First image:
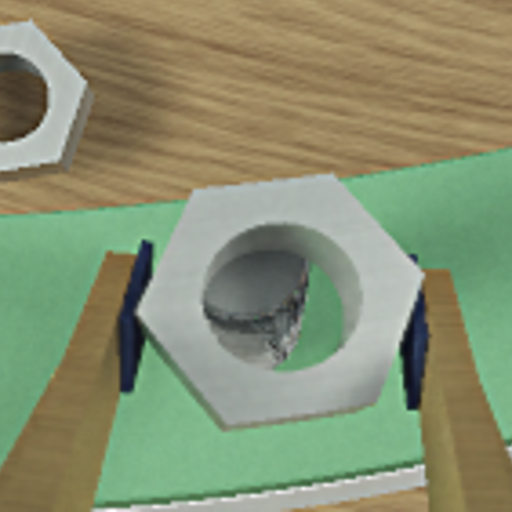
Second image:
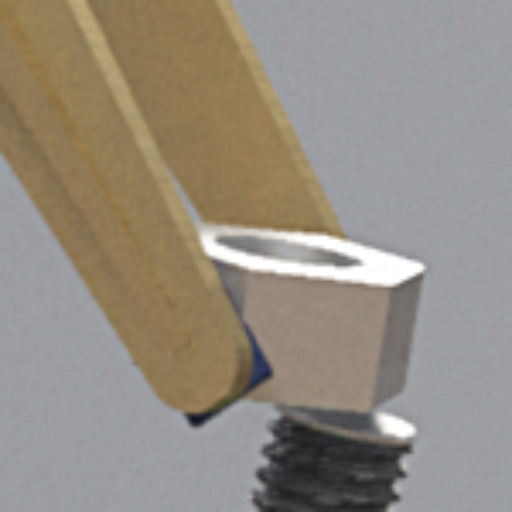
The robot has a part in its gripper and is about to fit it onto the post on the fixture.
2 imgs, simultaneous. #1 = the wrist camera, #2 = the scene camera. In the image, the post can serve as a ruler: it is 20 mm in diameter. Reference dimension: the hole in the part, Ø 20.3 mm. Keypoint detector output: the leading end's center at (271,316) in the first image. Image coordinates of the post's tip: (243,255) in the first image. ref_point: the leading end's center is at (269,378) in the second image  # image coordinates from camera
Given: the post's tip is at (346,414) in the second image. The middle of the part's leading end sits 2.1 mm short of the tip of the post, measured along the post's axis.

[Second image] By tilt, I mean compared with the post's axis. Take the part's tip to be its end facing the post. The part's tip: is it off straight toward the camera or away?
Away, by 2°.

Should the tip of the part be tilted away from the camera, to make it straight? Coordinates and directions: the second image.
No

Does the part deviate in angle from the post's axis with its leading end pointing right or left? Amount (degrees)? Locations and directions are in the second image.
Right, 5°

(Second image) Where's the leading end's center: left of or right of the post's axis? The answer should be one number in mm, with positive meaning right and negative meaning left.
-10.8

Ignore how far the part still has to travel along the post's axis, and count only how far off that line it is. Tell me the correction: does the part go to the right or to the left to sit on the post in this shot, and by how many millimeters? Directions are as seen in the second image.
To the right, 10.8 millimeters
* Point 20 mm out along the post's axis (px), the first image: (241,214)
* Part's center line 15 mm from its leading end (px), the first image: (281,298)
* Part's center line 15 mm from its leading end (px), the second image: (287,266)
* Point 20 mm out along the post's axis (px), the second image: (384,267)
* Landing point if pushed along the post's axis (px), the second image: (265,394)
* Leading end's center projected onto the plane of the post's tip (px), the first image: (271,320)

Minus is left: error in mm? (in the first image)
4.1 mm

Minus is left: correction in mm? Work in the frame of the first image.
-4.1 mm
